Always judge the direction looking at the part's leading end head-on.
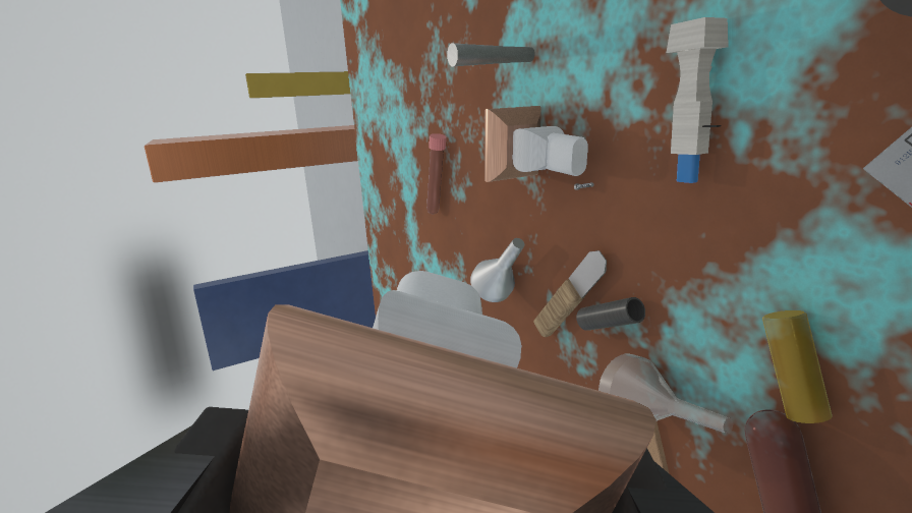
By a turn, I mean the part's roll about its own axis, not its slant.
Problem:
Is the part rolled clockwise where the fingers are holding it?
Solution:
No
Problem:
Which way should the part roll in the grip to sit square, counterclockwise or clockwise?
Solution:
Clockwise
